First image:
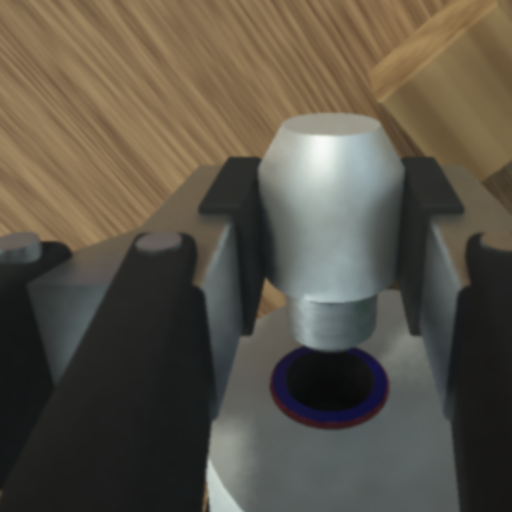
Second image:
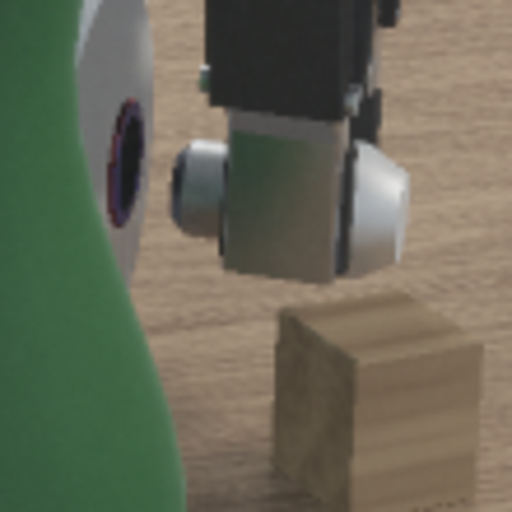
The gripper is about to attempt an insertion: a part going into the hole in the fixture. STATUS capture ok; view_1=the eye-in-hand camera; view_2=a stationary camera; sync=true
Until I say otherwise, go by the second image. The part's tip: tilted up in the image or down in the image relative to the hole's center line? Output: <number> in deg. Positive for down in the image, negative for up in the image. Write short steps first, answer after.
Tip at [176, 185]
30 mm back along its center line: [348, 210]
If it were straight, that would be at [348, 208]
The difference has a component of 2.0 px down in the image
At about 5.94 px/mm, that's 2.0 / 5.94 = 0.3 mm
Its back end leans asin(0.3 / 30) = 1° that way, so its tip points up in the image
Answer: -1

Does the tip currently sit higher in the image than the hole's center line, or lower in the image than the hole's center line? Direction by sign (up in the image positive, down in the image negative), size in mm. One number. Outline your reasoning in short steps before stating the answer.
Tip at [176, 185], hole at [129, 163]
Gap along the axis ≈ 8.4 mm
Pushed straight in, it lands at [128, 179]
Its miss has a component of 15.4 px down in the image
Scale that way ≈ 5.83 px/mm
Offset = 15.4 / 5.83 = 2.6 mm
Answer: -2.6

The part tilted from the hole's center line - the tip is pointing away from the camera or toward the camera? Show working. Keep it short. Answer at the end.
If it were straight, the part would be seen about 78° from end-on
It's seen about 81° from end-on
Its back end leans 81 - 78 = 3° away from the camera, so its tip points toward the camera
Answer: toward

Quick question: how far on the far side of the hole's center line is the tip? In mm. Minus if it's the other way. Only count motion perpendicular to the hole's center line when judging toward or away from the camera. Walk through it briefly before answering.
The second image: tip at [176, 185], hole at [129, 163]
The first image: tip at [331, 332], hole at [329, 378]
Let g be the gap along the axis, d the offset away from the second image's camera, and s the offset downward in the second image
s ≈ 2.6 mm
In the second image it looks 8.4 mm out along the axis: 0.98 g + 0.22 d = 8.4
In the first image it looks -0.1 mm across the axis (right is positive): -0.94 d + 0.33 s = -0.1
Solving: g = 8.3 mm, d = 1.0 mm
Answer: +1.0
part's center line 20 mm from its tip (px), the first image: [331, 235]
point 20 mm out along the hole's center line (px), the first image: [333, 288]
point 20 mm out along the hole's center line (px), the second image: [242, 178]
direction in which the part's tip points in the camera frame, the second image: [-0.96, -0.09, 0.28]
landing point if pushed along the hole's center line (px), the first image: [329, 368]

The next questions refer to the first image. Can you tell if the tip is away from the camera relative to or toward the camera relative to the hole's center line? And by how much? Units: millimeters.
away, 2.8 mm

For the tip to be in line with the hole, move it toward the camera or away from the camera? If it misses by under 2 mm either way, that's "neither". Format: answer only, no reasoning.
toward

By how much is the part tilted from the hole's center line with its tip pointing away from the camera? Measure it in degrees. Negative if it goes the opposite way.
-1
